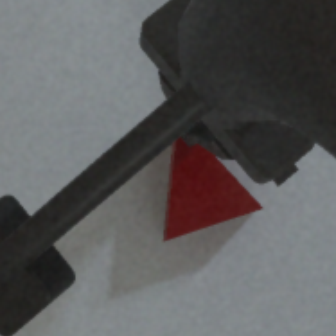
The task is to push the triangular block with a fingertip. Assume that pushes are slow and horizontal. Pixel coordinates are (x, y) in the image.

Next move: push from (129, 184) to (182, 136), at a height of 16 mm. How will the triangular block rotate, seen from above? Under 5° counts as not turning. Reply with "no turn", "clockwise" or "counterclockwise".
clockwise
